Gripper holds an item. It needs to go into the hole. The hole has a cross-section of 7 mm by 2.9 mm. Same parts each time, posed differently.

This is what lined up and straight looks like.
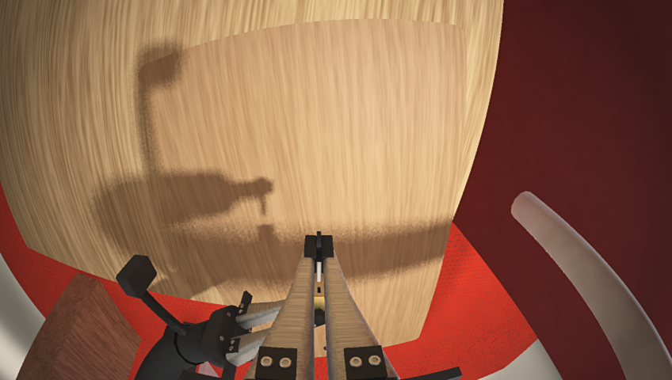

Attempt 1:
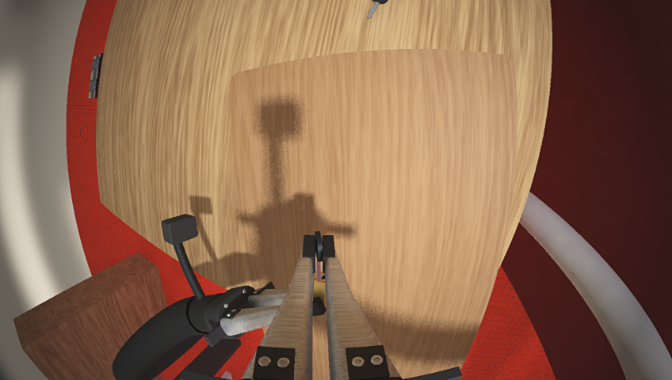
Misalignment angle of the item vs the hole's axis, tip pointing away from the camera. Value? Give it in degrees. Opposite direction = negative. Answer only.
+12
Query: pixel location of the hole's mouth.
(323,277)
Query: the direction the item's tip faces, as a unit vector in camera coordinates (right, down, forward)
[-0.03, 0.91, 0.41]

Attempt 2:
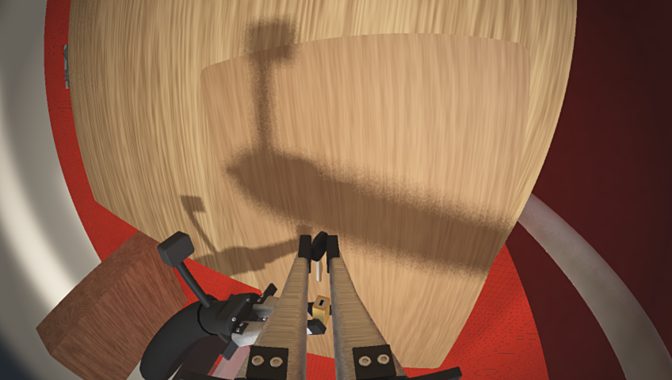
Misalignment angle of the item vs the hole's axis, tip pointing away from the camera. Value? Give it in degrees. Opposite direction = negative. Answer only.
-1
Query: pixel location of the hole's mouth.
(321,302)
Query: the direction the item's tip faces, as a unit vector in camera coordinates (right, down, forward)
[-0.03, 0.91, 0.41]

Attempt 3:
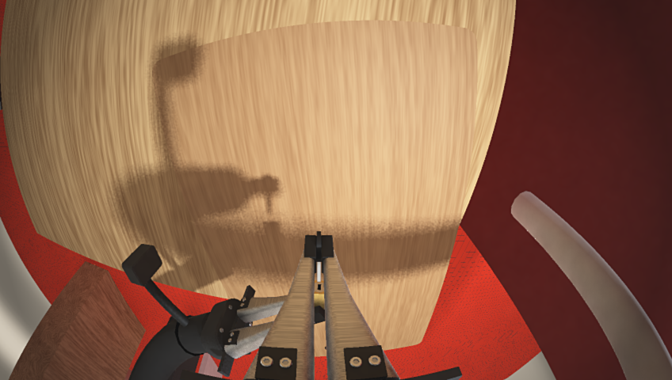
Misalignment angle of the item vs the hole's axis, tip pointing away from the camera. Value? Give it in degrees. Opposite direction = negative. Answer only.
0
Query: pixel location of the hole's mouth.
(319,287)
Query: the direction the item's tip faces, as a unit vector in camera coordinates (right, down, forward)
[-0.03, 0.91, 0.41]
